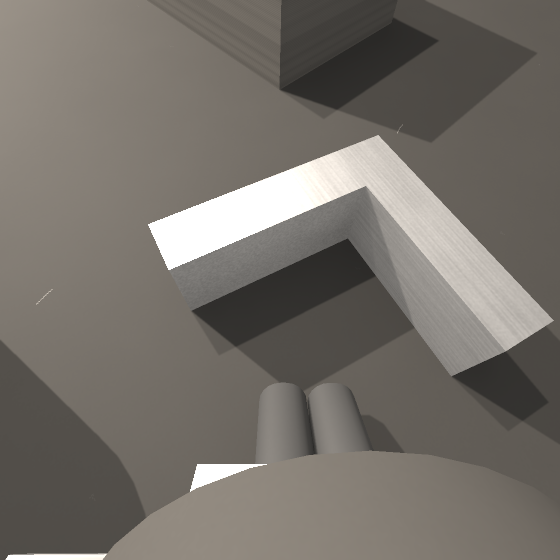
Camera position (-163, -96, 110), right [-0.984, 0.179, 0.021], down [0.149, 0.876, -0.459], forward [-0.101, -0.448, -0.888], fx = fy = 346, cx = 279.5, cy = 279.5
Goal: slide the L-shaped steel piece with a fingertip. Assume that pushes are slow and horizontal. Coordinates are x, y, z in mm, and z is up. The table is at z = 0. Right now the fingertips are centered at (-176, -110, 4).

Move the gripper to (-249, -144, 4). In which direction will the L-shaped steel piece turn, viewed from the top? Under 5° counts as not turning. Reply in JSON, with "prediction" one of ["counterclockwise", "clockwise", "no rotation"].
{"prediction": "counterclockwise"}
